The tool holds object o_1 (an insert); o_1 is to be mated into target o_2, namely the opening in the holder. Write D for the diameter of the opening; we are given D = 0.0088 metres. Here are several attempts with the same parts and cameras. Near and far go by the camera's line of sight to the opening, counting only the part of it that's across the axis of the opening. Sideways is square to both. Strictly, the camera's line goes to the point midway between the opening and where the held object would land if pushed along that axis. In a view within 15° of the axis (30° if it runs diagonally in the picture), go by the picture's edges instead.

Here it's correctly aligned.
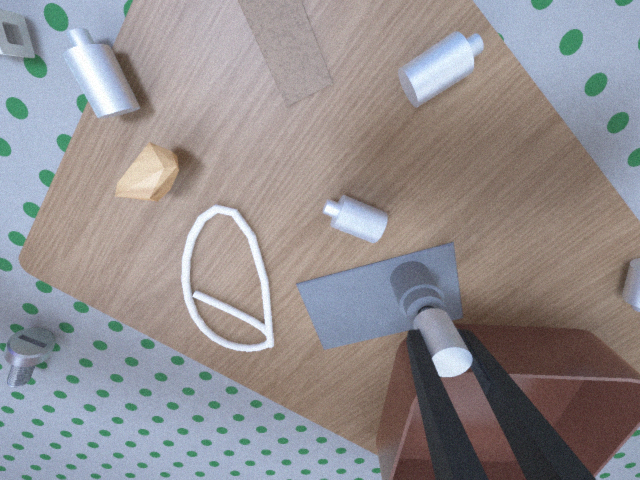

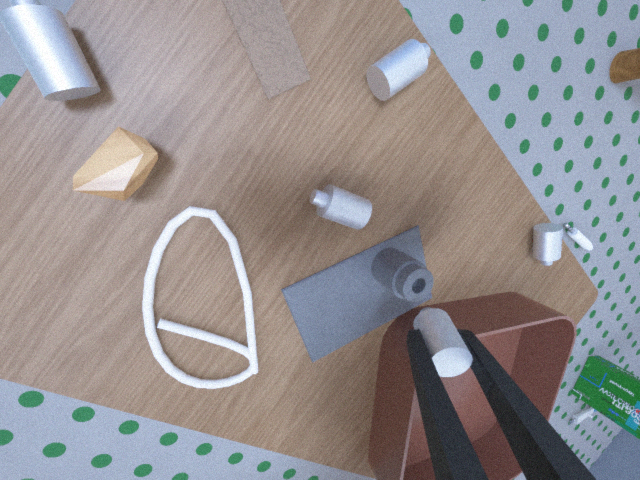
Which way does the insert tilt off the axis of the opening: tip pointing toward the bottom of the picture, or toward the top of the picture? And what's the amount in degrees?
Up, 19°
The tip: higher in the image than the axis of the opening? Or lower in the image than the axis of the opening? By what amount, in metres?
Lower, 0.009 m
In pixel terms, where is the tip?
(426, 313)
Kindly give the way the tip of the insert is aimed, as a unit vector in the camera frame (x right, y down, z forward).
[0.00, -0.45, 0.90]

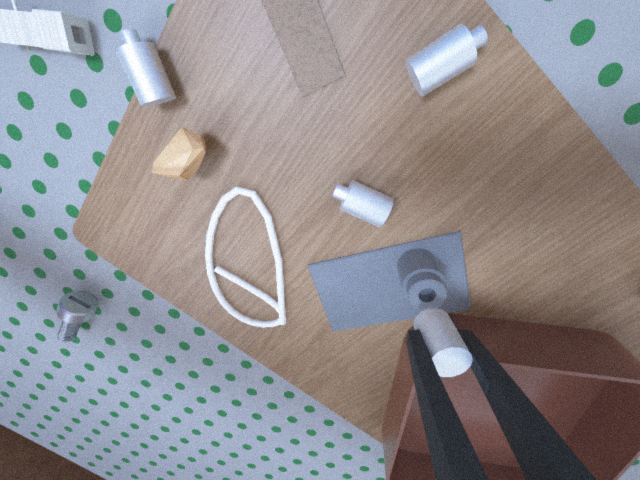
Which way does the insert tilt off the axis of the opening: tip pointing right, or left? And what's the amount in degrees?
Left, 6°
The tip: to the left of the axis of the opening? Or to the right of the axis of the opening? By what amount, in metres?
Left, 0.003 m
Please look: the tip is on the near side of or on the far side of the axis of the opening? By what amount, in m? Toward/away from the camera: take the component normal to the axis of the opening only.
Far side, 0.003 m
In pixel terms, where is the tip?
(426, 313)
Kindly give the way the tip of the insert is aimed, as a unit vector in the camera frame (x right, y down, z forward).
[0.00, -0.45, 0.90]

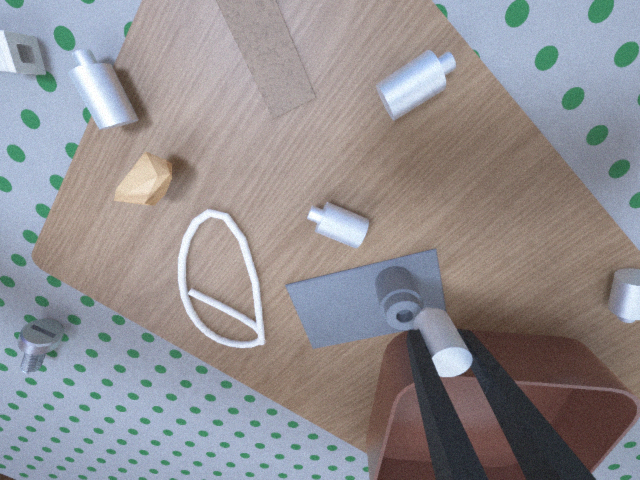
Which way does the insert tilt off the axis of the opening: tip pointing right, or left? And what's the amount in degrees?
Left, 2°
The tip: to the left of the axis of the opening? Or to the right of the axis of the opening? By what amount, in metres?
Right, 0.011 m
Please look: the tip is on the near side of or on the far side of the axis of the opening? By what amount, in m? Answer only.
Near side, 0.001 m
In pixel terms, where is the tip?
(426, 313)
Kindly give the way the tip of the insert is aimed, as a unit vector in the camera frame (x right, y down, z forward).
[0.00, -0.45, 0.90]
